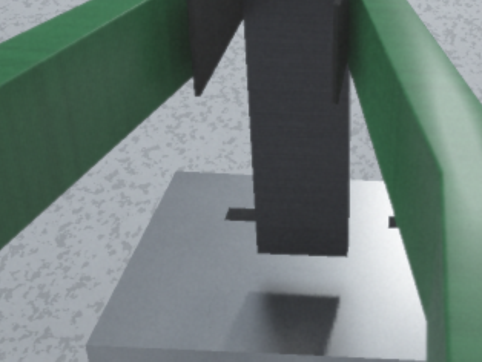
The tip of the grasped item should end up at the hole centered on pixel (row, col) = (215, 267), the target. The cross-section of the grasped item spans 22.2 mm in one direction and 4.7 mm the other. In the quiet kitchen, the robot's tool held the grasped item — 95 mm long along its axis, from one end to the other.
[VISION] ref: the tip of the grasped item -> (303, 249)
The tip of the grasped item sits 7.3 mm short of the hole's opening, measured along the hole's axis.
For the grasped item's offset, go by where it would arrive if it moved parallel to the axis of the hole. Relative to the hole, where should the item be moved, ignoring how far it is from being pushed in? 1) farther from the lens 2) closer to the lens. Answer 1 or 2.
1
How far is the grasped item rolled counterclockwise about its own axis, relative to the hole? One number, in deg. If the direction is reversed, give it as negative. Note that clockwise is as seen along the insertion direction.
0.0
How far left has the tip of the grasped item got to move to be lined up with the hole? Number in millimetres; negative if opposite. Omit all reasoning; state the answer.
9
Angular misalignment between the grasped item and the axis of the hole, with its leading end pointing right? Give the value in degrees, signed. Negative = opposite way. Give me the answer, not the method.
0.6
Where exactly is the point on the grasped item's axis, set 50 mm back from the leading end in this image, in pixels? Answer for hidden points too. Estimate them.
(299, 75)
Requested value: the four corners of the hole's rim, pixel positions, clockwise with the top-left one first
(229, 207), (309, 211), (306, 224), (224, 220)
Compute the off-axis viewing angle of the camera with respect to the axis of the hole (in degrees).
48.7 deg
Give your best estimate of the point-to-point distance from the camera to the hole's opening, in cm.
20.8 cm
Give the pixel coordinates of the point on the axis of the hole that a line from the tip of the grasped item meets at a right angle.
(266, 195)
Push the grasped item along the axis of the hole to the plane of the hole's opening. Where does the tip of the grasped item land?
(304, 271)
